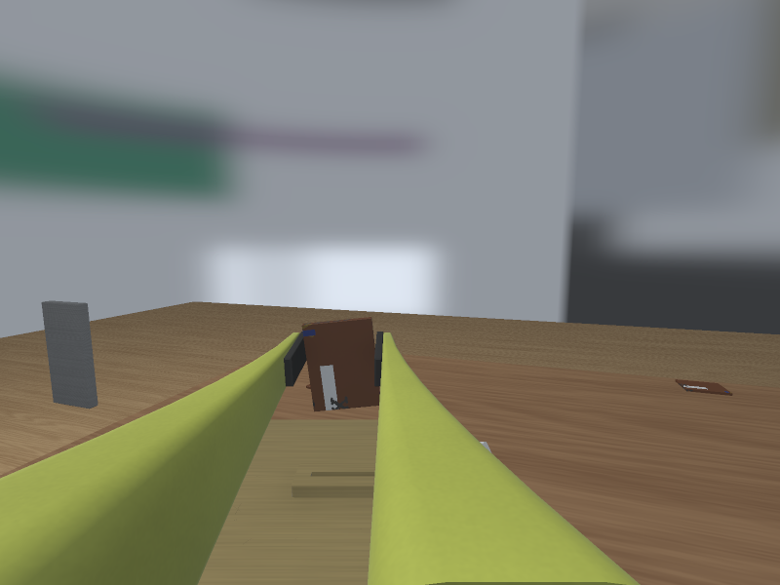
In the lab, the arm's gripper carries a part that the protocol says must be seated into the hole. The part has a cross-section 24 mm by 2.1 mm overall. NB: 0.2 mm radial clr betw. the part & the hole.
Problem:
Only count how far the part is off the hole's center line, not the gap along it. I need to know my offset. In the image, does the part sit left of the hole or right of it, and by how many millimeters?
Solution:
Right of it, 0.8 mm
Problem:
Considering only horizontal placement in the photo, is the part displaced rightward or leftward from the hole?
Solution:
It's displaced rightward.
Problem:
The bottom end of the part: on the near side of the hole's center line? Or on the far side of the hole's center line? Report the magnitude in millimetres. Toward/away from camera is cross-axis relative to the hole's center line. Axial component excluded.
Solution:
far side, 8.5 mm
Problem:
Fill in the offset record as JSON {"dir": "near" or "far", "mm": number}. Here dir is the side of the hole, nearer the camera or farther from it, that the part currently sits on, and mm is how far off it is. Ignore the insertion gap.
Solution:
{"dir": "far", "mm": 8.5}
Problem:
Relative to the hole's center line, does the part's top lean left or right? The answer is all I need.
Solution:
left
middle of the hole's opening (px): (346, 474)
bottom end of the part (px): (347, 407)
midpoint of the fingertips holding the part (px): (342, 343)
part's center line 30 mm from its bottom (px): (337, 326)
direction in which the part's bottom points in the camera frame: [0.10, 0.98, 0.16]
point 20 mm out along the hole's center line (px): (345, 418)
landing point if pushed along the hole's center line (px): (348, 460)
